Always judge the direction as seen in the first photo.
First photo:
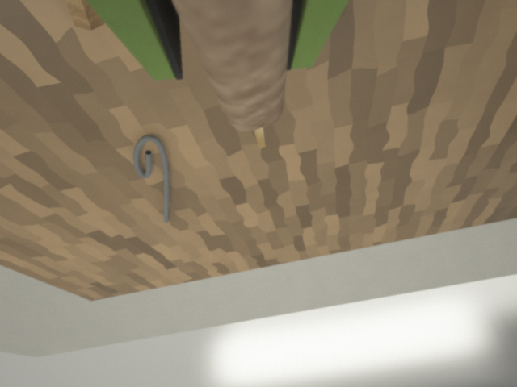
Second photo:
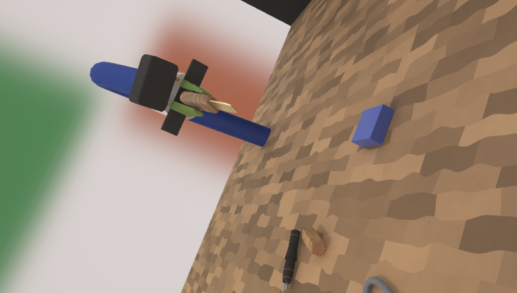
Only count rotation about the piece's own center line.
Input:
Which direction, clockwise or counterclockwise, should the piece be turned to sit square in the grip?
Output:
clockwise
